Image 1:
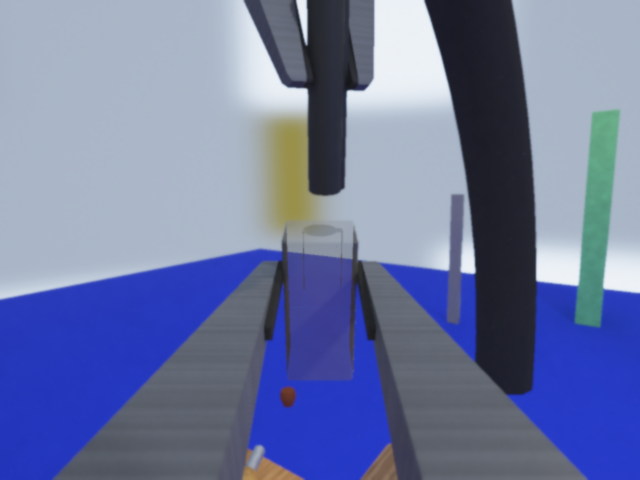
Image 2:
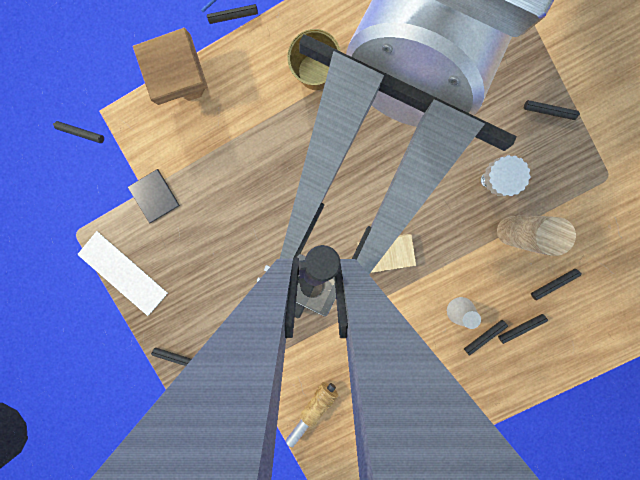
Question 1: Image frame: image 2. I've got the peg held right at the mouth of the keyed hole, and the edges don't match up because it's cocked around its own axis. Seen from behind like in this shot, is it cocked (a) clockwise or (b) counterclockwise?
b

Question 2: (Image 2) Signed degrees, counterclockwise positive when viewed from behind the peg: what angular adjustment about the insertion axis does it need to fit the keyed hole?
-31.6

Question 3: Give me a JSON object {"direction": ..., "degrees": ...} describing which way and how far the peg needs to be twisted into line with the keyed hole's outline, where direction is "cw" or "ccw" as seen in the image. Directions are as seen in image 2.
{"direction": "cw", "degrees": 31.6}

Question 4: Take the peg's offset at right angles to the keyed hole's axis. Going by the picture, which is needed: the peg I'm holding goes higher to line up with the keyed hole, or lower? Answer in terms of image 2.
lower

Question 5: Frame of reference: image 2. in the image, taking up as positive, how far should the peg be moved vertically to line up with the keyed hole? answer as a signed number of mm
-4.2 mm
